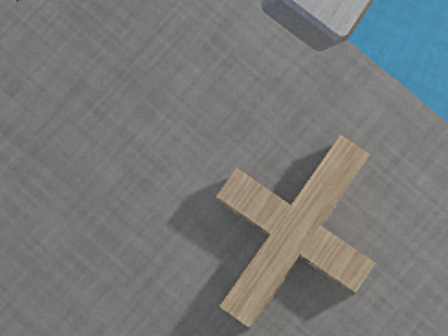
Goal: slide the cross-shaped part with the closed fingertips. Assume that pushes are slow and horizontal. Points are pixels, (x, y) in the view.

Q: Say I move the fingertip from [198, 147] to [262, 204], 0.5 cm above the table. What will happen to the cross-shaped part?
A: It slides along with almost no turn.
